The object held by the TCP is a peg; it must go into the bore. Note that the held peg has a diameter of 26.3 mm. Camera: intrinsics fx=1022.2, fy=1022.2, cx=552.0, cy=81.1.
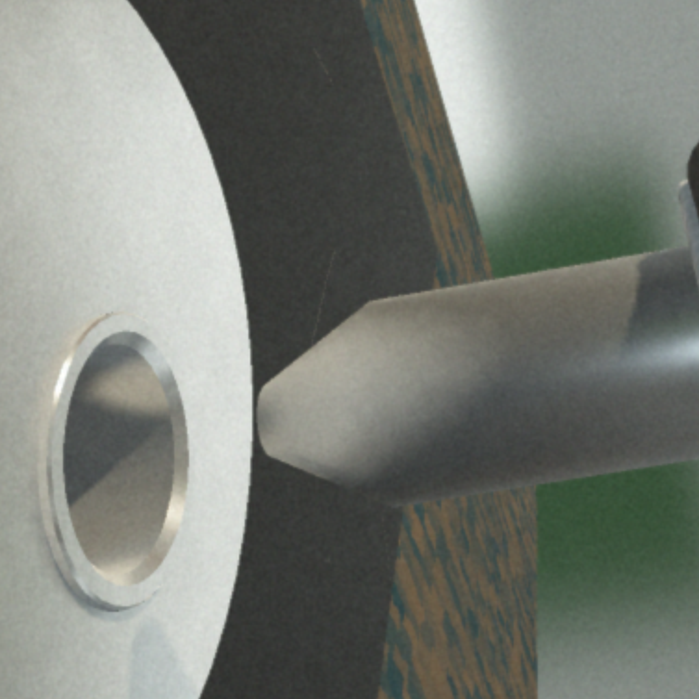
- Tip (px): (271, 419)
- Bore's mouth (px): (132, 453)
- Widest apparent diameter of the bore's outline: 230 px
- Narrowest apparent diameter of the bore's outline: 113 px
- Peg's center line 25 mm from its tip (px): (453, 389)
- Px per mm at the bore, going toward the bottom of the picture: 7.6
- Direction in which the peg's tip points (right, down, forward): [-0.98, 0.18, 0.07]
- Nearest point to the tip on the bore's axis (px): (280, 428)
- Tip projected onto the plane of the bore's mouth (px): (120, 445)
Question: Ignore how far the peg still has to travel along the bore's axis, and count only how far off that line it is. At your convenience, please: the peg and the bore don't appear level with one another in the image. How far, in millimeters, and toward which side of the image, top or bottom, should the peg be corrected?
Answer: Toward the bottom, 1 mm
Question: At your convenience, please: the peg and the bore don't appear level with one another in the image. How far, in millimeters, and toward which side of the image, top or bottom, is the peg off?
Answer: Toward the top, 1 mm
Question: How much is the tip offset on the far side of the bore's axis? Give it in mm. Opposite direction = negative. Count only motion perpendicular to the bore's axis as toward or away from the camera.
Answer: -3
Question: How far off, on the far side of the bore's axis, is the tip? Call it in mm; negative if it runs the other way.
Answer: -3
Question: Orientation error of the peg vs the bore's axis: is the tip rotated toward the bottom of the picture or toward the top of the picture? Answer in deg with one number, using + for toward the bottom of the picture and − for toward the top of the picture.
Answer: 0
